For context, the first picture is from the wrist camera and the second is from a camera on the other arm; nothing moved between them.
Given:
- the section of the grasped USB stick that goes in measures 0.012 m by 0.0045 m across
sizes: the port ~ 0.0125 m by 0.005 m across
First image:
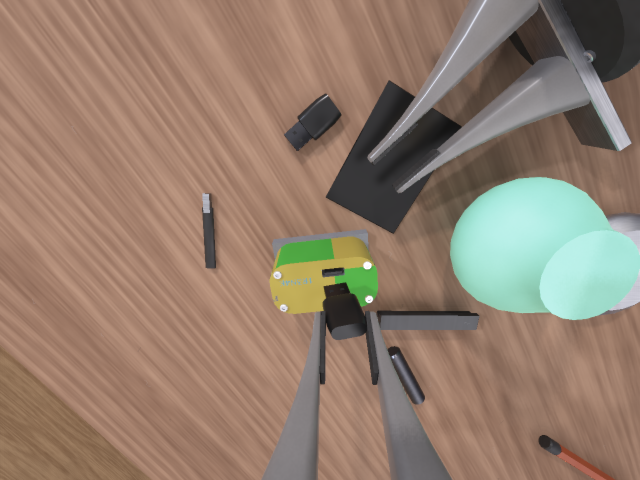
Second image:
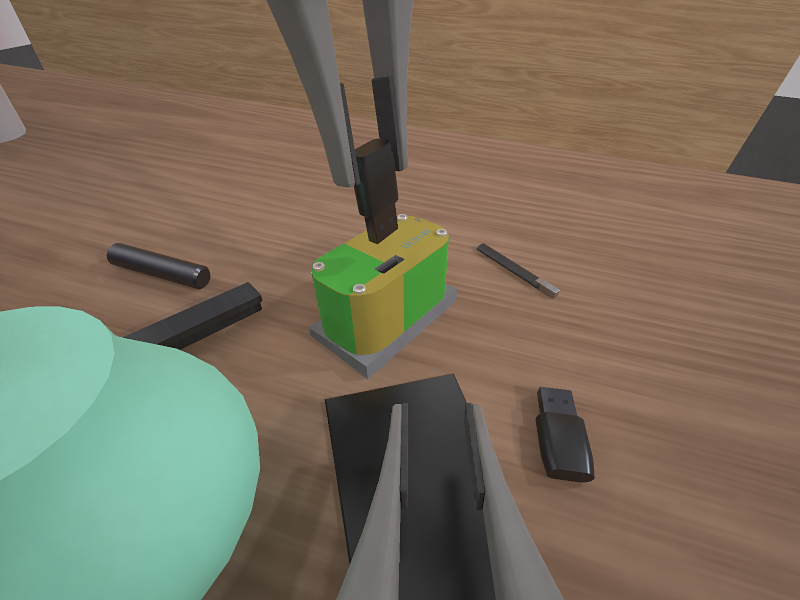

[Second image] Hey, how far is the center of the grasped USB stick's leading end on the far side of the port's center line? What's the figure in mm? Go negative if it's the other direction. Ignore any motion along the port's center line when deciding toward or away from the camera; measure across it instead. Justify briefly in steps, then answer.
The second image: leading end at [383, 235], port at [389, 264]
The first image: leading end at [335, 287], port at [333, 272]
Let g be the gap along the axis, d the offset away from the second image's camera, and s the offset to the right in the second image
s ≈ -1.7 mm
In the second image it looks 10.7 mm out along the axis: 0.82 g + 0.57 d = 10.7
In the first image it looks -0.1 mm across the axis (right is positive): -0.75 d - 0.66 s = -0.1
Solving: g = 11.9 mm, d = 1.6 mm
Answer: 1.6
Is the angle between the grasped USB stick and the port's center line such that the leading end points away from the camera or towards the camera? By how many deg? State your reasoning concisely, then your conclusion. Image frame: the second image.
If it were straight, the grasped USB stick would be seen about 60° from end-on
It's seen about 57° from end-on
Its back end leans 60 - 57 = 3° towards the camera, so its leading end points away from the camera
Answer: away, 3°
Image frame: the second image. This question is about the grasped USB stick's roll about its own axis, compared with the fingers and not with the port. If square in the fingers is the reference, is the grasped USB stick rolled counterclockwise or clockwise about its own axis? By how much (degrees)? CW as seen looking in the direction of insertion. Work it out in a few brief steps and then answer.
Across its leading end, its midline runs from [373, 243] to [394, 227]
Square in the fingers, that would run from [371, 242] to [395, 227]
So it's rolled about 6° counterclockwise
Answer: counterclockwise, 6°
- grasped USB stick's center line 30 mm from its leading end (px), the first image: [347, 327]
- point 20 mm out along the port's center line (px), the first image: [336, 292]
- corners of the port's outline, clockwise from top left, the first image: [321, 269], [344, 267], [344, 275], [322, 277]
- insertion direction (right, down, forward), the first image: [-0.02, -0.38, 0.93]
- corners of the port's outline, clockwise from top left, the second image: [373, 269], [395, 254], [405, 259], [383, 273]
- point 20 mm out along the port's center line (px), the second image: [387, 217]
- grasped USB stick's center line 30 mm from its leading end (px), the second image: [371, 155]
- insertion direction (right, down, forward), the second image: [0.02, 0.77, 0.64]
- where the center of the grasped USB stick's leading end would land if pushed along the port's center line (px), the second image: [385, 261]
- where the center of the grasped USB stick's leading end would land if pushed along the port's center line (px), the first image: [333, 275]
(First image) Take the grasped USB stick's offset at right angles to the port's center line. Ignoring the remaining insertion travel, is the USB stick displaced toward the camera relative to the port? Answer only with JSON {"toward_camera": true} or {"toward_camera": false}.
{"toward_camera": false}
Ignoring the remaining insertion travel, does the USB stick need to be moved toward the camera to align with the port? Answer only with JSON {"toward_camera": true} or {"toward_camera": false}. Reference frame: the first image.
{"toward_camera": true}
